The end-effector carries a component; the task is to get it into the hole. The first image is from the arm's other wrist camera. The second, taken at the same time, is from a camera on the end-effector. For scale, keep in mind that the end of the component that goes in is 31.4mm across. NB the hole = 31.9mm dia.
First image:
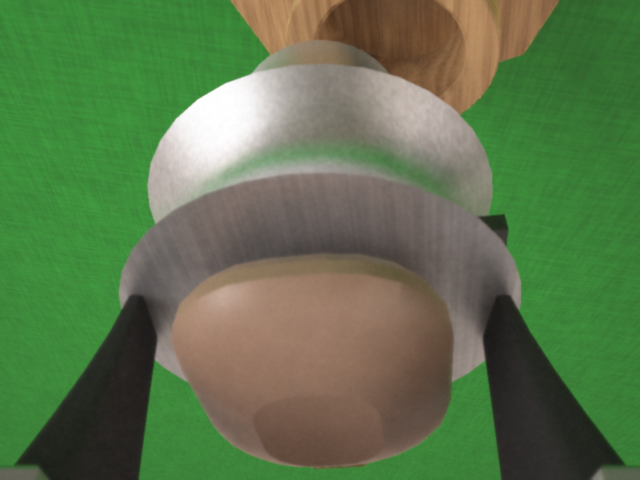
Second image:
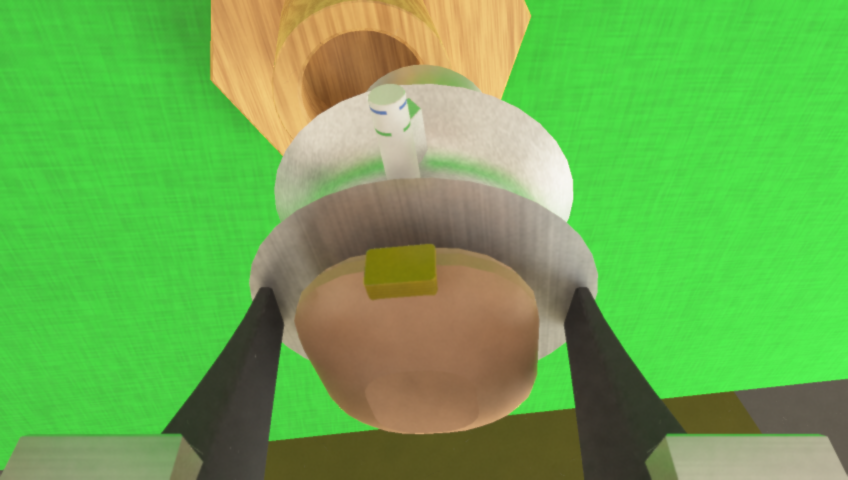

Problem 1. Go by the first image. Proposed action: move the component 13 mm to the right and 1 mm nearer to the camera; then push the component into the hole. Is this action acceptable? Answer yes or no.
No. Tilt the component's rear end 7.8 degrees to the left and 8.0 degrees further from the camera, pivoting on its tip. Then make that move, and slide it straight in.
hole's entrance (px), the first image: (389,57)
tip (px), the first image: (320,106)
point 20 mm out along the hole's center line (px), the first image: (380,122)
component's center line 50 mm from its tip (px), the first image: (320,306)
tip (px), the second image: (423,122)
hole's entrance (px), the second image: (365,94)
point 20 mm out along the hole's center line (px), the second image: (371,134)
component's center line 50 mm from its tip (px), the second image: (423,294)
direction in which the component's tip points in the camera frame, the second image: [0.00, -0.74, 0.67]
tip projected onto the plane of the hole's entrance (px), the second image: (414,90)
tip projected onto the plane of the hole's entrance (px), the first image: (331,52)
